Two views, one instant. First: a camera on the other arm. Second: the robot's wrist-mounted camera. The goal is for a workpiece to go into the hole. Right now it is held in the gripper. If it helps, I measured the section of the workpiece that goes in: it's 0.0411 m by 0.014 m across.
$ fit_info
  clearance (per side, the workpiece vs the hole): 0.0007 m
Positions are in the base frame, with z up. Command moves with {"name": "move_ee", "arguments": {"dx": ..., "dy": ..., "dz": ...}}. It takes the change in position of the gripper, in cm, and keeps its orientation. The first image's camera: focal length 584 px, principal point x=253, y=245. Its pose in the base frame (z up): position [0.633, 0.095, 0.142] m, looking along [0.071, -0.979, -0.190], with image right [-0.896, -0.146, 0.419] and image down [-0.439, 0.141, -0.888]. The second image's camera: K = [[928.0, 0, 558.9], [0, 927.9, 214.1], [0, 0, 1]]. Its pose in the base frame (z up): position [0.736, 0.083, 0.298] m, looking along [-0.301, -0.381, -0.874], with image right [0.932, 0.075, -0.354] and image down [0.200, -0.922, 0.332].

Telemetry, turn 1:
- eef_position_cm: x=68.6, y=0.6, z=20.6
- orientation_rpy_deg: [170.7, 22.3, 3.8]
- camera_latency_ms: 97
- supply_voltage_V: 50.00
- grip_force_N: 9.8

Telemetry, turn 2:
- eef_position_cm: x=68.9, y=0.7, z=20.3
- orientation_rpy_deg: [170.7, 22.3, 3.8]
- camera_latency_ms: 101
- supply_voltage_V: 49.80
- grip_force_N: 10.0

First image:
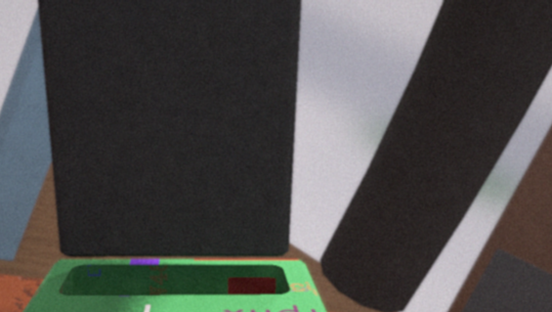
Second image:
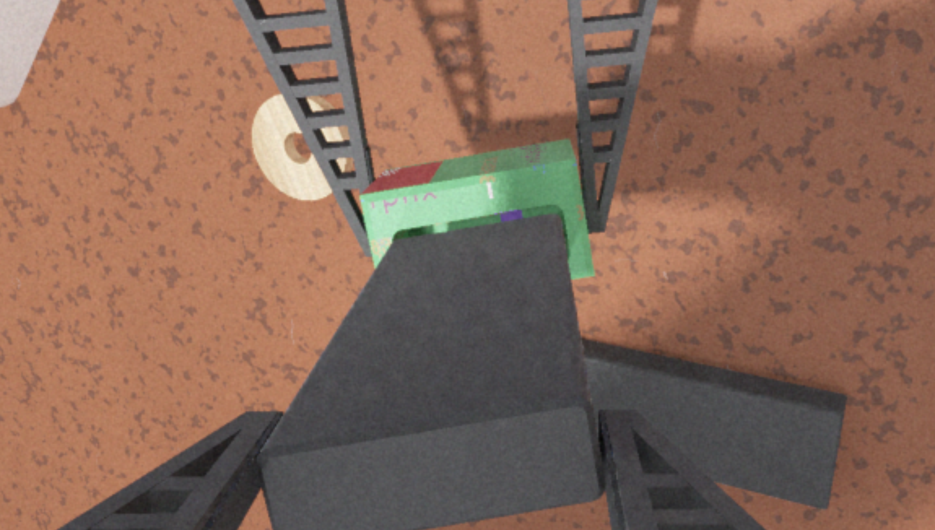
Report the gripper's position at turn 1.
x=68.6, y=0.6, z=20.6

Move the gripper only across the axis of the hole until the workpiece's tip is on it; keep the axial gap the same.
{"name": "move_ee", "arguments": {"dx": 0.0, "dy": 0.0, "dz": 0.0}}
